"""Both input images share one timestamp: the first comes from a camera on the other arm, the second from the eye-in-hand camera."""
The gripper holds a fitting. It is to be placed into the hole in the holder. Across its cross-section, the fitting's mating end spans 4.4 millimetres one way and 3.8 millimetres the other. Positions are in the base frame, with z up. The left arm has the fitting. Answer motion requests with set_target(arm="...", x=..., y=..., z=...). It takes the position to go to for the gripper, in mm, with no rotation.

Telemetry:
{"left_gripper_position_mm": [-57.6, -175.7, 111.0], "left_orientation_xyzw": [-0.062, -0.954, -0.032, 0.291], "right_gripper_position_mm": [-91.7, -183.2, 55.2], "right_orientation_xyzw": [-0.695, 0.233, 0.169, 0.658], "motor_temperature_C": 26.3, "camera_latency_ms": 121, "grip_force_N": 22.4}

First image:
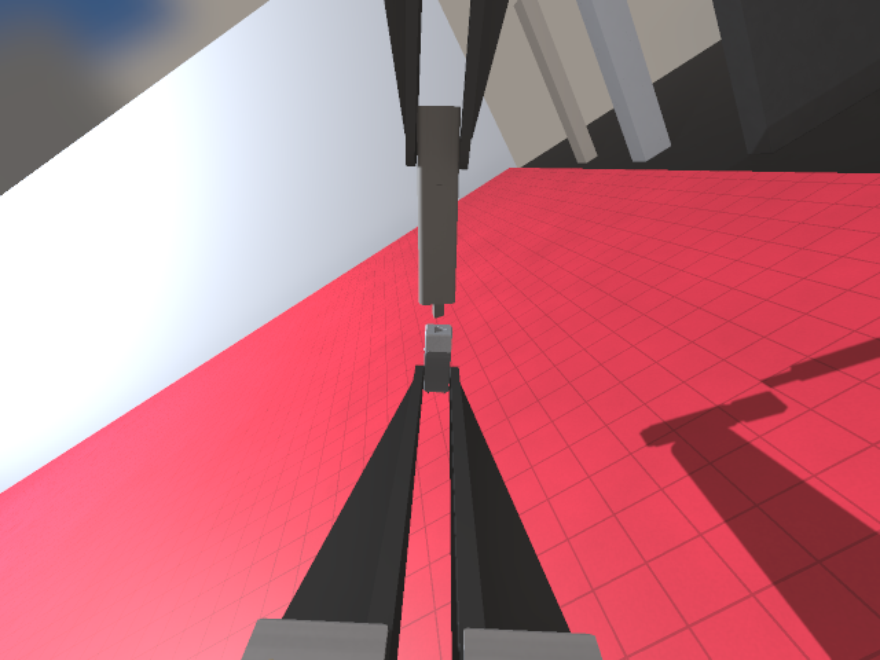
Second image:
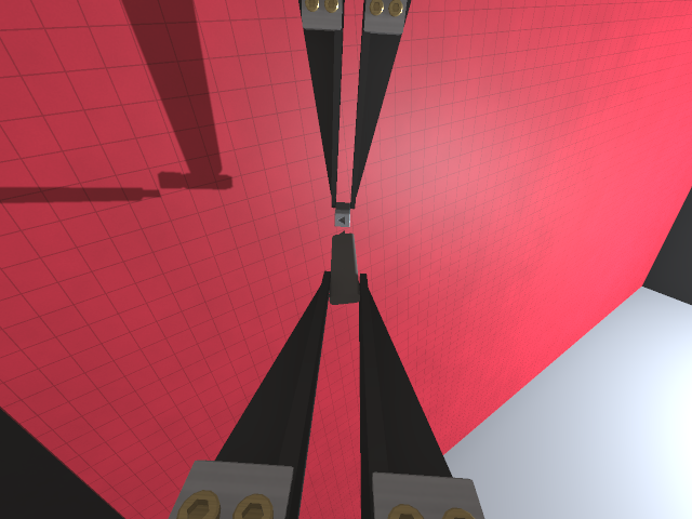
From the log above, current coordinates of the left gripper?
[-57.6, -175.7, 111.0]
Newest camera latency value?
121 ms
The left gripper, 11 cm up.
set_target(arm="left", x=-57.6, y=-175.7, z=221.0)
